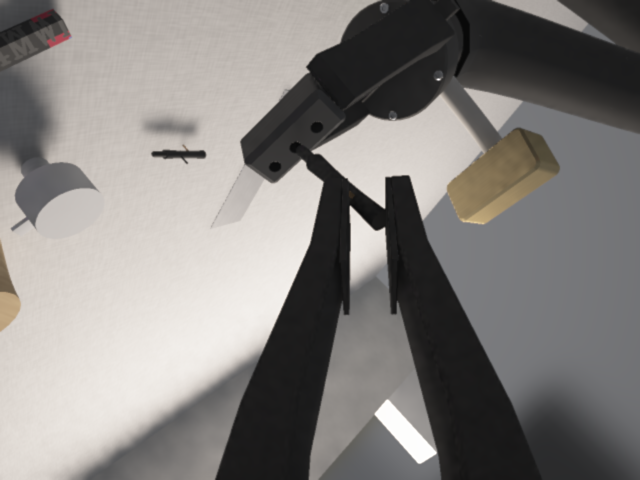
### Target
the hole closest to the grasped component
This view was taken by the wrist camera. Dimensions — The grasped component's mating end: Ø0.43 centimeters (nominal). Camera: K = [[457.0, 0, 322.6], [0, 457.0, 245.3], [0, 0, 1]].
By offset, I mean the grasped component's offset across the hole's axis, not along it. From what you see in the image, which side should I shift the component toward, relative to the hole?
The left
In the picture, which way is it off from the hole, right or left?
right
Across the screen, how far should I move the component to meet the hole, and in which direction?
1 mm to the left
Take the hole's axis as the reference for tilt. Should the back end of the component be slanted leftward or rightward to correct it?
It should be slanted leftward.
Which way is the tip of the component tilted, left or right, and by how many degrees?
Left, 18.1 degrees
